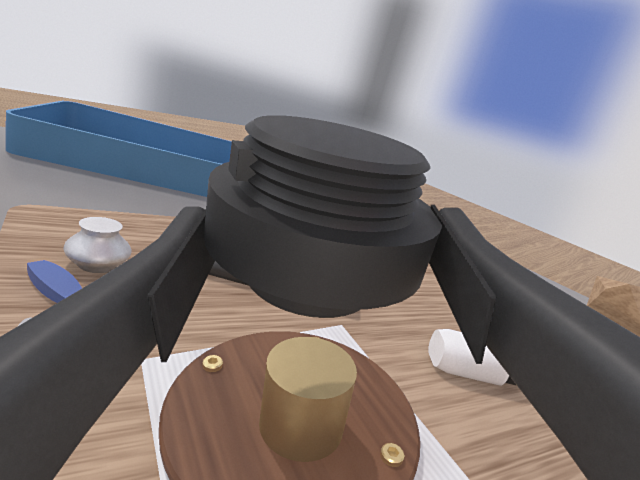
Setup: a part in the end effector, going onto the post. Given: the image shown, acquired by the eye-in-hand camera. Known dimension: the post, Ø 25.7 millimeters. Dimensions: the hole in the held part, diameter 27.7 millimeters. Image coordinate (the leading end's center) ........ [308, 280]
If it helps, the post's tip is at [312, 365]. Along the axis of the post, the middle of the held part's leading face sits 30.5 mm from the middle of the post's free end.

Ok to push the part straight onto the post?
No. Swing the part's back end 3.1° to the left, pivoting on its leading end. Shift the part 5 mm to the right and 7 mm further from the camera. Then guide it straight on.
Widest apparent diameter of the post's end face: 91 px
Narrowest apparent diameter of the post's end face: 61 px
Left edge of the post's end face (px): [267, 357]
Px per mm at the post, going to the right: 3.5
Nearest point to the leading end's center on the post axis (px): [328, 270]
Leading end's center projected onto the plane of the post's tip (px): [292, 379]
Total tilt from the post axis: 3.1°
